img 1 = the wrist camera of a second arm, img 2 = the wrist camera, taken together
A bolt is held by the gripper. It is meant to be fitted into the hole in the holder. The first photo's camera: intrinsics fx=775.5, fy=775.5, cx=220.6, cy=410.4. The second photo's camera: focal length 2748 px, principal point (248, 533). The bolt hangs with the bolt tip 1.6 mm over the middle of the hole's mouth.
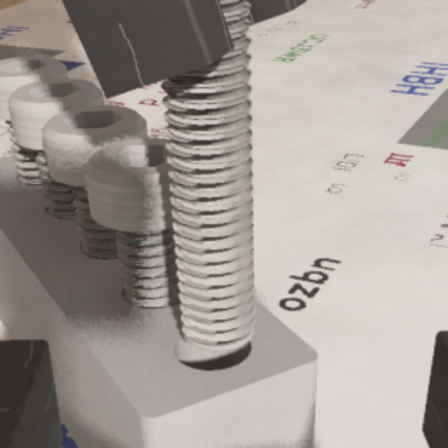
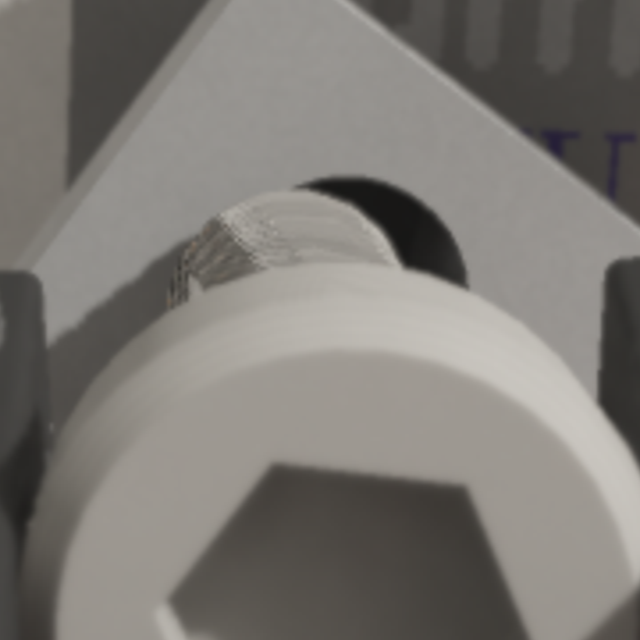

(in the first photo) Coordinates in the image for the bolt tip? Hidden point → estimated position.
(218, 332)
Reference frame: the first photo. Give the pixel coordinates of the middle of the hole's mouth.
(212, 348)
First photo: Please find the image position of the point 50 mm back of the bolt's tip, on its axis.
(206, 86)
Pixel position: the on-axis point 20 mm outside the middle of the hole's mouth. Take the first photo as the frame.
(207, 261)
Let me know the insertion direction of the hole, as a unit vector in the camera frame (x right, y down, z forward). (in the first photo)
[0.04, 0.78, 0.62]
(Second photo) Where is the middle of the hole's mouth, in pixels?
(345, 299)
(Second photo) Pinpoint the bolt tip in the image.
(289, 306)
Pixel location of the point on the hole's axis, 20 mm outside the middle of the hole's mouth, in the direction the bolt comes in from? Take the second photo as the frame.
(360, 350)
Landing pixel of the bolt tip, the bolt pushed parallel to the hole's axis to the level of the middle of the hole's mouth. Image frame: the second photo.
(288, 303)
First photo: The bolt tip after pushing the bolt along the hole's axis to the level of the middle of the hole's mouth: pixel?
(219, 338)
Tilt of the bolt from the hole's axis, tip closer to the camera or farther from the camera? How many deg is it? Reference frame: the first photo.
0 degrees
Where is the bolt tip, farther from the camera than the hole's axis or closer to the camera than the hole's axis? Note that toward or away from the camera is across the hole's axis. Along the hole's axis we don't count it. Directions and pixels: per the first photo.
farther
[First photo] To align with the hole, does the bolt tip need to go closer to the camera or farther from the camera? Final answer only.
closer
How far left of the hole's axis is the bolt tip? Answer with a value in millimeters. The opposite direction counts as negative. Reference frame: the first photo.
-1.5
